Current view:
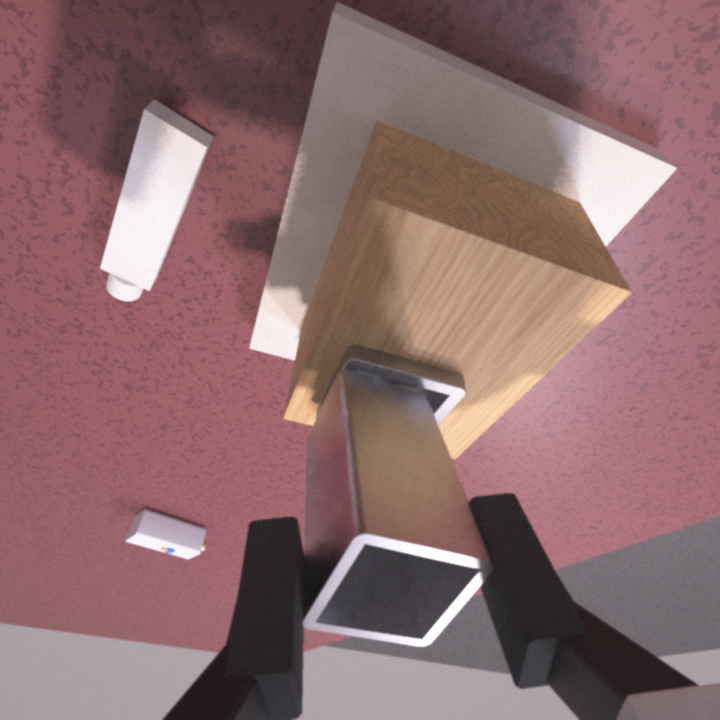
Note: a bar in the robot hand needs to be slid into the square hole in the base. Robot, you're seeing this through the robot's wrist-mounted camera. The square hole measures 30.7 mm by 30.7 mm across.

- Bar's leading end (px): (366, 420)
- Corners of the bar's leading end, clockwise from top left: (340, 367), (430, 396), (388, 466), (304, 443)
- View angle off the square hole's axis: 54.3 degrees
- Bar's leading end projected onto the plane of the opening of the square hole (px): (367, 403)
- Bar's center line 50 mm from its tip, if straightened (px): (358, 596)
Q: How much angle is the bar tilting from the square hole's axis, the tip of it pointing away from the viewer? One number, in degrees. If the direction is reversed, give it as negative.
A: 18.5
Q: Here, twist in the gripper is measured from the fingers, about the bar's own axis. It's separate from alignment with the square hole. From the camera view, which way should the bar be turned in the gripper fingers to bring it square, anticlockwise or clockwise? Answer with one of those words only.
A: anticlockwise
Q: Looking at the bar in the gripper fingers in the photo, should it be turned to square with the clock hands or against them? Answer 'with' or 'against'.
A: against
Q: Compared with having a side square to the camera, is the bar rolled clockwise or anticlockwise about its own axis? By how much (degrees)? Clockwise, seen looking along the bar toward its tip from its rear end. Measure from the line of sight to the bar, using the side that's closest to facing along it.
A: Clockwise, 32.0 degrees
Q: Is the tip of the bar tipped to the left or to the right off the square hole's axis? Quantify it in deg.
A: Left, 8.0 degrees
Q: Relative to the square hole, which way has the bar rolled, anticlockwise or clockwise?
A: Clockwise
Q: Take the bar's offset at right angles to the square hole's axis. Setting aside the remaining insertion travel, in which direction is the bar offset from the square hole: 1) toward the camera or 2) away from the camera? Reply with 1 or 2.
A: 1
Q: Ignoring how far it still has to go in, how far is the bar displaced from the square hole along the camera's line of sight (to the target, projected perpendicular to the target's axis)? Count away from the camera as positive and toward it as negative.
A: -3.3 mm
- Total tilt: 20.1 degrees
